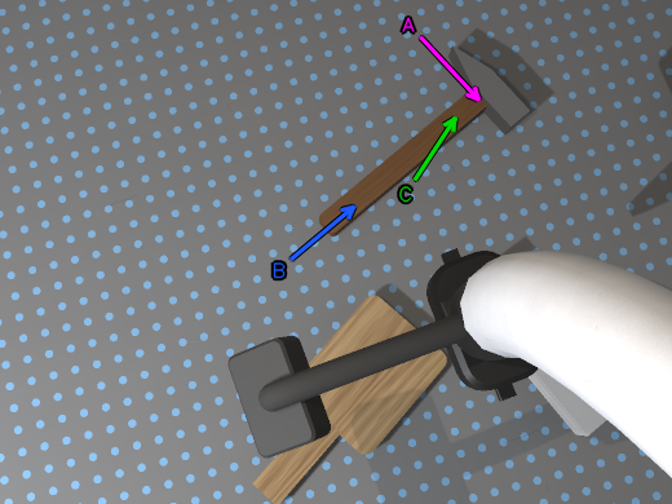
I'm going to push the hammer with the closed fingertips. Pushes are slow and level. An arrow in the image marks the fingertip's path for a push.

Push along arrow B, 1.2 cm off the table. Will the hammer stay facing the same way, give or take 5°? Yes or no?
Yes
